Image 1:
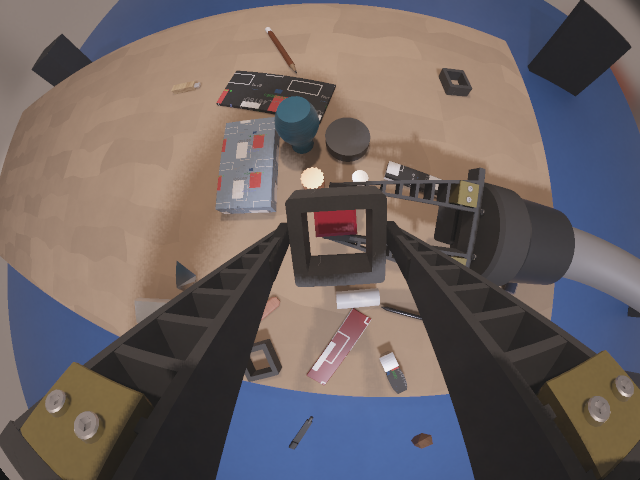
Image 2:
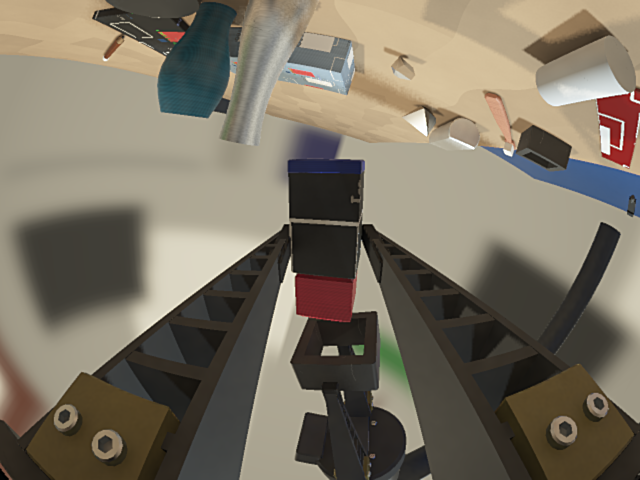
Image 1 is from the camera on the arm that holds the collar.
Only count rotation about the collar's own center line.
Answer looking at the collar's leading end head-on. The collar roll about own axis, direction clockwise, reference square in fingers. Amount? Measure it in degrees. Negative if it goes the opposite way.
2
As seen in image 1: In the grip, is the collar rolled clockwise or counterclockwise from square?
counterclockwise
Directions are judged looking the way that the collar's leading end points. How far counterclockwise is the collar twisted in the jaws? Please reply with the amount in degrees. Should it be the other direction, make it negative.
2
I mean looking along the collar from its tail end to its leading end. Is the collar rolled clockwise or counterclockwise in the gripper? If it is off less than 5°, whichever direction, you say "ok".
ok
